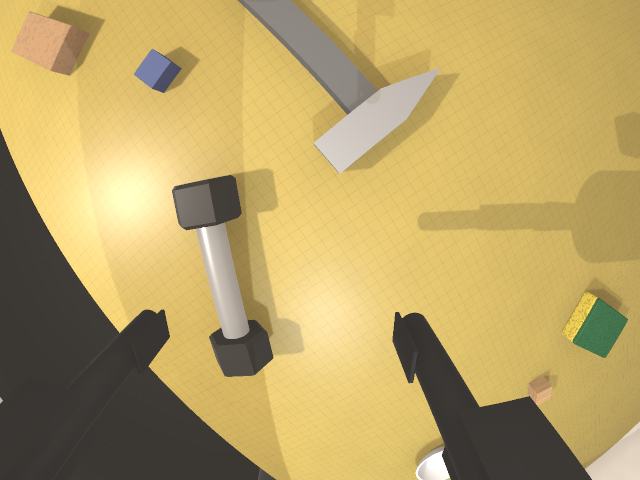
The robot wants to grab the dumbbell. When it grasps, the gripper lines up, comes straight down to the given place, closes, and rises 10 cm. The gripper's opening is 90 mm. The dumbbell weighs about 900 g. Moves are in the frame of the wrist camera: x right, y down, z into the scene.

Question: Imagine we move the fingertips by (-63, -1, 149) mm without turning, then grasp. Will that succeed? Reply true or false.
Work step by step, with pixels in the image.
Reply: Open fingertips: (179, 276) and (278, 278)
Their height above the table: 17 mm
Way in: clear.
The fingers overlap it by 19 mm from their tips.
Width at the pads: 25 mm
Once gripped, the pads press on it about 5° from head-on.
Weight: about 900 g
Center of mass: (222, 280), 0 mm horizontally from the middle of where it's gripped
The pads can hold that.
Answer: true
